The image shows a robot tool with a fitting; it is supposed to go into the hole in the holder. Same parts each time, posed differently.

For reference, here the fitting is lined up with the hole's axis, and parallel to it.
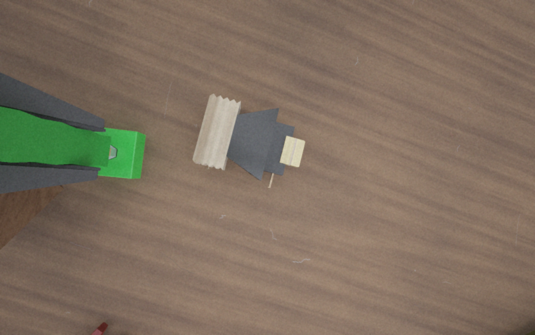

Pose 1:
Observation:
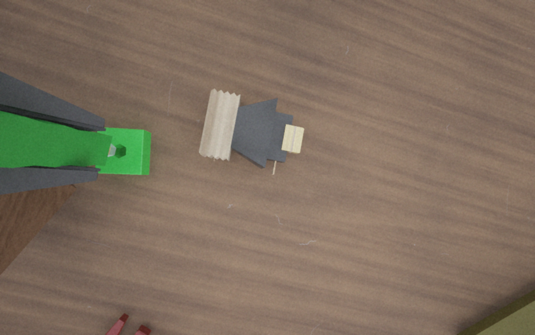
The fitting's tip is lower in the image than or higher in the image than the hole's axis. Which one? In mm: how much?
0 mm
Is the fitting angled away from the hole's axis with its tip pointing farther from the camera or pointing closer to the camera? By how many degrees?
1 degree farther
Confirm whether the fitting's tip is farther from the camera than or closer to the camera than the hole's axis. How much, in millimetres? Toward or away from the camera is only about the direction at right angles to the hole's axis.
2 mm farther
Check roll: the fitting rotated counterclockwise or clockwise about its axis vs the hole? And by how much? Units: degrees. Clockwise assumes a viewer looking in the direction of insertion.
11 degrees clockwise
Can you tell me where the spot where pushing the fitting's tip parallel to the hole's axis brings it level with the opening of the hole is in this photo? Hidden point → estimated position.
(114, 151)

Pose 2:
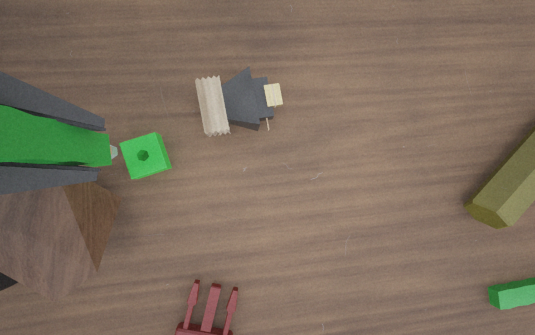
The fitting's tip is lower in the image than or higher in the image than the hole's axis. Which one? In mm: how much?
1 mm lower
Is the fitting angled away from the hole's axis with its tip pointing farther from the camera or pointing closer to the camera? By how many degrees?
1 degree closer
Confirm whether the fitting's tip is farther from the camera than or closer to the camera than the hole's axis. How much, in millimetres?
2 mm farther
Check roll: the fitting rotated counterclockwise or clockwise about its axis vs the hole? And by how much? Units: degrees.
12 degrees clockwise
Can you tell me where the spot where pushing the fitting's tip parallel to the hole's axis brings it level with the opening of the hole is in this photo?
(138, 156)

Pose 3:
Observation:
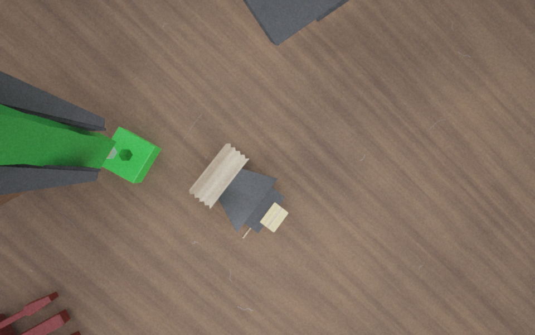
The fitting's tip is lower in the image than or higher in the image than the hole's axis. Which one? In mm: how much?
0 mm
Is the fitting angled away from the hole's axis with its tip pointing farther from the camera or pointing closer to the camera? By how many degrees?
0 degrees
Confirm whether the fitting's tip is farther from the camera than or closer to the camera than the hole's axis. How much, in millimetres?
0 mm
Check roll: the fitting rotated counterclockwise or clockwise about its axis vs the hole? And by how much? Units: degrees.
0 degrees
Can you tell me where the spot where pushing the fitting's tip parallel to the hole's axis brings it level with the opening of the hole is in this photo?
(125, 154)

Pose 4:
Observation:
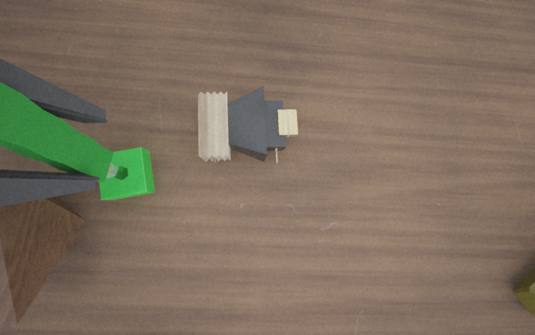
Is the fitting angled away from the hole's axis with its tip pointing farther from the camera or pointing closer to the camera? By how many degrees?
5 degrees closer
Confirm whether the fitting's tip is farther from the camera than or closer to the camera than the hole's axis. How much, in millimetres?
1 mm farther
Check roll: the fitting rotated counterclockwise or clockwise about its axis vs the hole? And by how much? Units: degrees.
16 degrees clockwise
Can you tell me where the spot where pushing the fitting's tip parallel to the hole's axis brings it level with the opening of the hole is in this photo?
(117, 172)

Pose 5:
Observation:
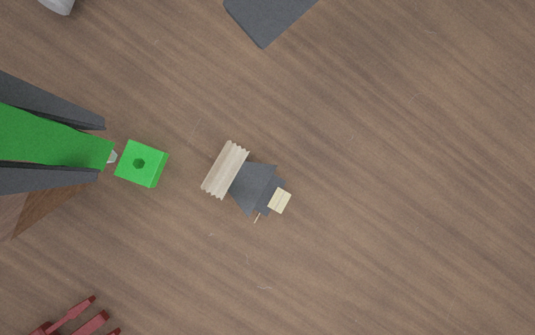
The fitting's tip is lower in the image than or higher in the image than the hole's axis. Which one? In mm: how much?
1 mm higher
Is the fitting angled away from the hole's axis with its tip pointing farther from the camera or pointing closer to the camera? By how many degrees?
2 degrees closer
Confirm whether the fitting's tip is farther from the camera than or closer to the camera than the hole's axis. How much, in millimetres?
1 mm farther
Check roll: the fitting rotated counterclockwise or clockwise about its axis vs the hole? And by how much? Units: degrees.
1 degree counterclockwise
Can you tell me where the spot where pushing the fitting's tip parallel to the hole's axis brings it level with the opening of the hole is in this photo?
(137, 160)

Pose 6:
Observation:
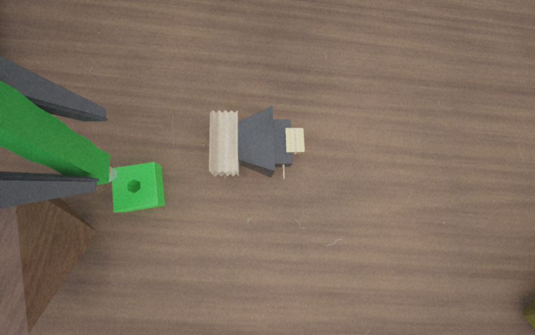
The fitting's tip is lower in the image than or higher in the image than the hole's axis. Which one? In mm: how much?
2 mm higher
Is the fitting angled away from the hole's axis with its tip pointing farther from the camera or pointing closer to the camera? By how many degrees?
4 degrees closer
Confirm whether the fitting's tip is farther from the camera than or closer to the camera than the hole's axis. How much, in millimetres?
6 mm farther
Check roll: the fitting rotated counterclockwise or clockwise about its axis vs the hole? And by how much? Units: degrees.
1 degree counterclockwise
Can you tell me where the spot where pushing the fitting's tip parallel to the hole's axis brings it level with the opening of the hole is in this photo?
(122, 178)
